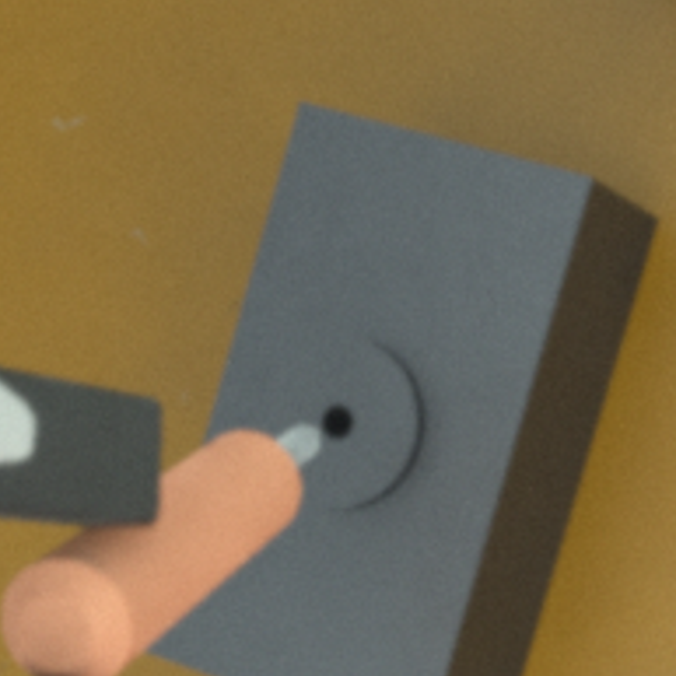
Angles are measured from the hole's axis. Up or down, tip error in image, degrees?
Up 15°
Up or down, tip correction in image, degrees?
Down 15°
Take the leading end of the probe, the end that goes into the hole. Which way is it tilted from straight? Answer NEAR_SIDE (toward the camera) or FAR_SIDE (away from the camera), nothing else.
FAR_SIDE
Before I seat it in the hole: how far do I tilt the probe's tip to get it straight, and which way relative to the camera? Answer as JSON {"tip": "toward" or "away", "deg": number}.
{"tip": "toward", "deg": 13}
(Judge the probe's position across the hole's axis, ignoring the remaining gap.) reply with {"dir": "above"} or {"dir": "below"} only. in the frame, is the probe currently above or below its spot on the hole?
{"dir": "below"}
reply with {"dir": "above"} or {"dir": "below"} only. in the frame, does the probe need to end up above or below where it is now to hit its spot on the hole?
{"dir": "above"}
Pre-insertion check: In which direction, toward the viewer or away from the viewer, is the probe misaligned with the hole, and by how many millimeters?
Toward the viewer, 2 mm
